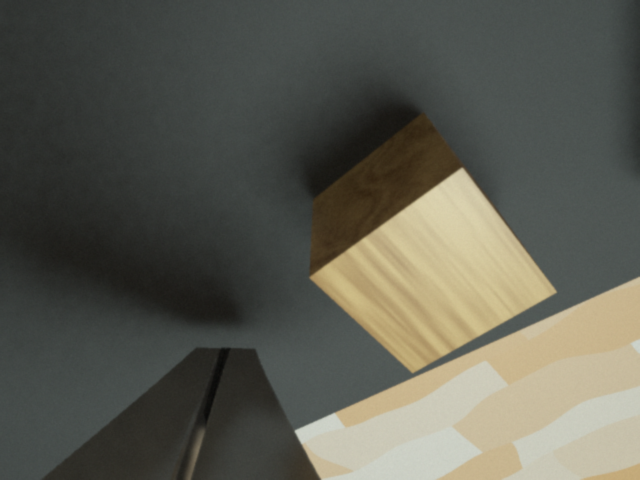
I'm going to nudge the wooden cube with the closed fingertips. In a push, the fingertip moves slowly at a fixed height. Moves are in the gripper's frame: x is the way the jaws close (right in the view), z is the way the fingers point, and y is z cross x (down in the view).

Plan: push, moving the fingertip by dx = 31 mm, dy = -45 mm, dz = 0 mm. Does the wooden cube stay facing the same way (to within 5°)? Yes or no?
No
